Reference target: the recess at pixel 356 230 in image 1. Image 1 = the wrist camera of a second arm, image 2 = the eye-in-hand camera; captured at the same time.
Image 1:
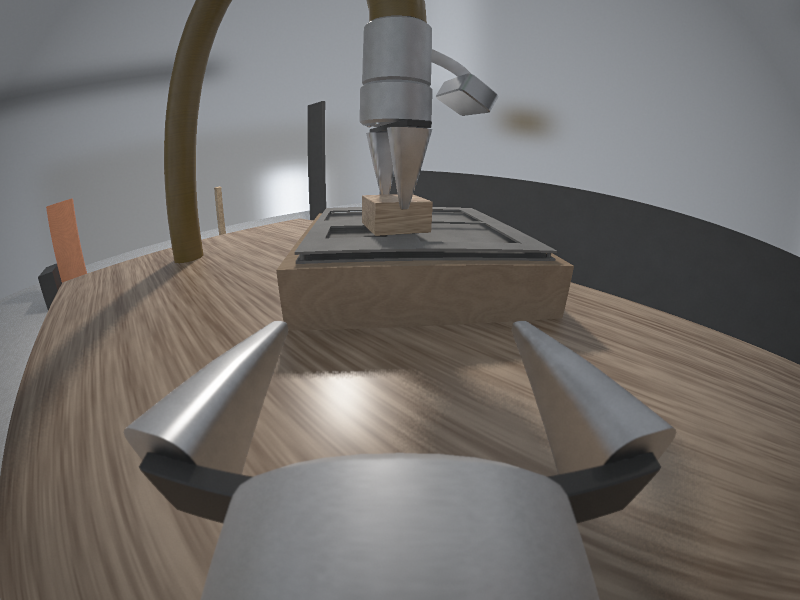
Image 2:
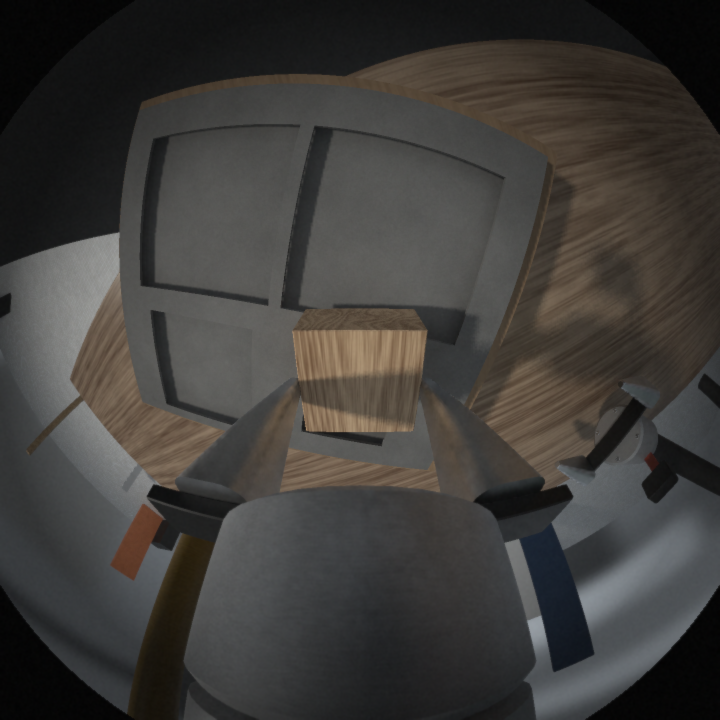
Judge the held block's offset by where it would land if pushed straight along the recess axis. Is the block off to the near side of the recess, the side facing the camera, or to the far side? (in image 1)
far
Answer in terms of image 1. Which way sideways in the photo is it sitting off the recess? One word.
right
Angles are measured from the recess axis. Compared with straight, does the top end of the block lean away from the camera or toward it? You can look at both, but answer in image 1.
toward
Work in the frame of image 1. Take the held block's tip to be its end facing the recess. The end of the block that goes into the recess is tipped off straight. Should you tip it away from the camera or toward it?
toward
